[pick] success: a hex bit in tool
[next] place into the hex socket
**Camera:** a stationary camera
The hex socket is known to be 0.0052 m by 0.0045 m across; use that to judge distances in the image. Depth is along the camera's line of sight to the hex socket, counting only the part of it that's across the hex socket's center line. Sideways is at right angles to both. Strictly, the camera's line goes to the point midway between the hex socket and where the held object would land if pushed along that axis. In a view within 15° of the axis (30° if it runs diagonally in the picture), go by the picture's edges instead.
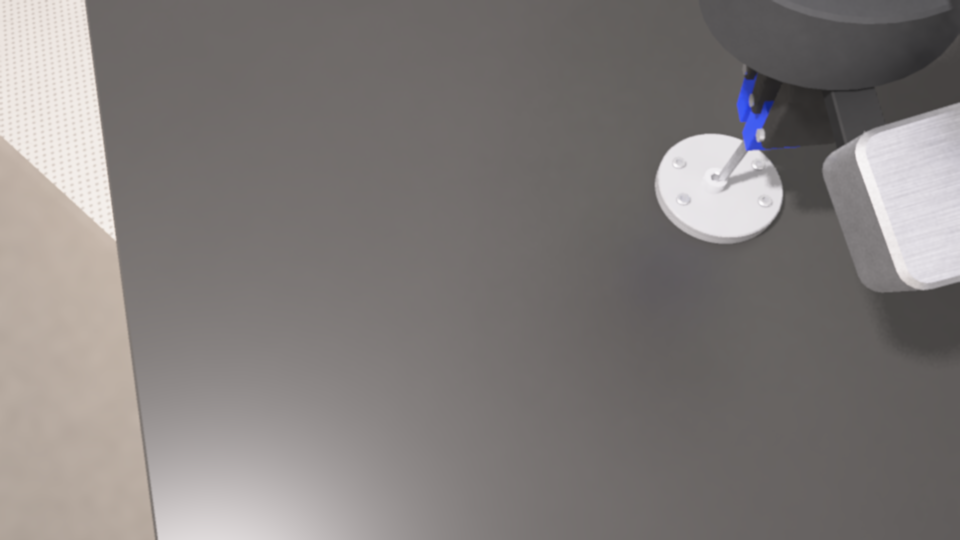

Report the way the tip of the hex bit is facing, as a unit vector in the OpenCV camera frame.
[-0.03, 0.40, 0.92]
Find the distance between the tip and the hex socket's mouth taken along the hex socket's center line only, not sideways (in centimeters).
0.0 cm
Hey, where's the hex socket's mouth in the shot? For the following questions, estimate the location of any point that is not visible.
(716, 177)
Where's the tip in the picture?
(722, 177)
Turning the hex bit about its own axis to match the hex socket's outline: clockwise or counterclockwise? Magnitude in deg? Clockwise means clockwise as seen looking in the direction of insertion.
Unclear from this view: probably between 11° clockwise and 18° counterclockwise. A closer look or another angle would help.
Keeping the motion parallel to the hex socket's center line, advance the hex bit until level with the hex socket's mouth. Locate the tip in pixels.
(722, 178)
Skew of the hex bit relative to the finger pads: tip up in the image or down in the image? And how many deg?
0°
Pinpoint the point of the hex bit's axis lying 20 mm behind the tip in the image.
(740, 153)
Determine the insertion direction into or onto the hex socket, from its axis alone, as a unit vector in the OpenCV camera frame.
[0.02, 0.44, 0.90]
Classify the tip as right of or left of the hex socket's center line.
right
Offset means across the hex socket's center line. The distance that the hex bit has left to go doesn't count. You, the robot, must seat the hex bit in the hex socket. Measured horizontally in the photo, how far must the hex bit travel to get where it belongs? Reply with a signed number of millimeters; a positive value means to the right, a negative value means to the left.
-2 mm
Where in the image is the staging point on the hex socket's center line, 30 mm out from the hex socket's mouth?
(739, 136)
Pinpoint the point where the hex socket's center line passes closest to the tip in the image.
(716, 176)
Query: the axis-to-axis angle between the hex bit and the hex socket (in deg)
4°
